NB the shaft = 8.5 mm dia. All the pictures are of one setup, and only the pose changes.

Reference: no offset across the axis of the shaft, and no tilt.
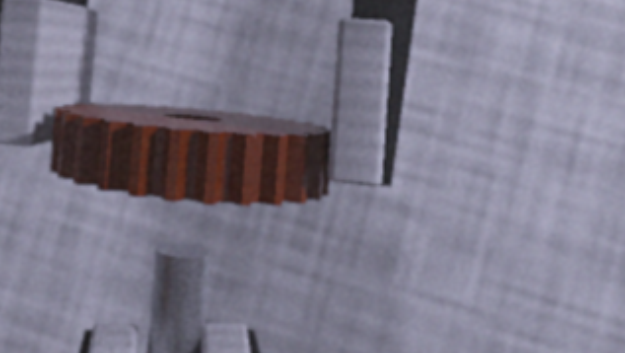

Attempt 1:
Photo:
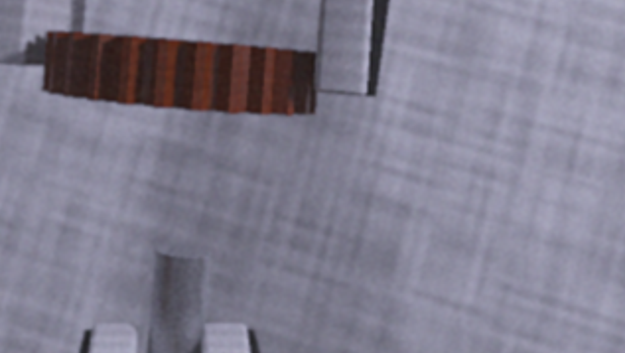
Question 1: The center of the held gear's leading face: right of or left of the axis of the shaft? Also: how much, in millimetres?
Left, 2.5 mm
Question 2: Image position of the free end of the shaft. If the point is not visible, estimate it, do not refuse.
(182, 250)
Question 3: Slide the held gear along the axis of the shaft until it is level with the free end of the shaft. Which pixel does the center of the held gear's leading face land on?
(166, 247)
